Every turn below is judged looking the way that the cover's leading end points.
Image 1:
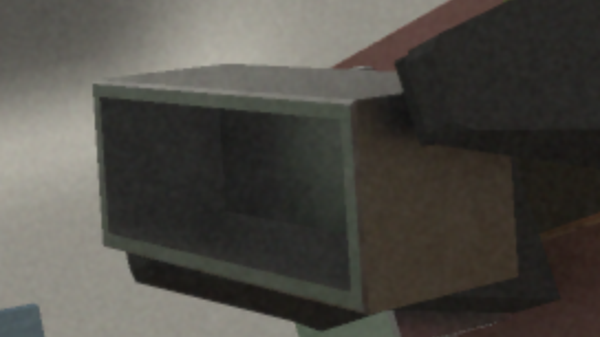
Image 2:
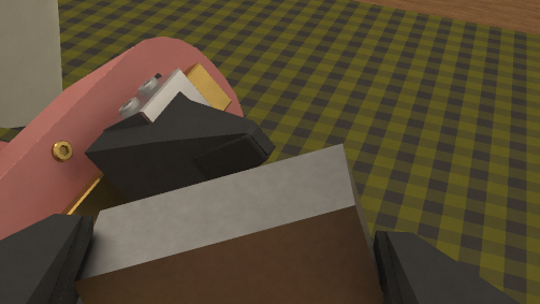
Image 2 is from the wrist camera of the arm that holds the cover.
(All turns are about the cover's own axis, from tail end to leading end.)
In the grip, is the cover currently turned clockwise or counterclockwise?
counterclockwise
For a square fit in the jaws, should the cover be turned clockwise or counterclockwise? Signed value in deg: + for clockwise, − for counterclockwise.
21.4
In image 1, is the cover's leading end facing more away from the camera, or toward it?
toward
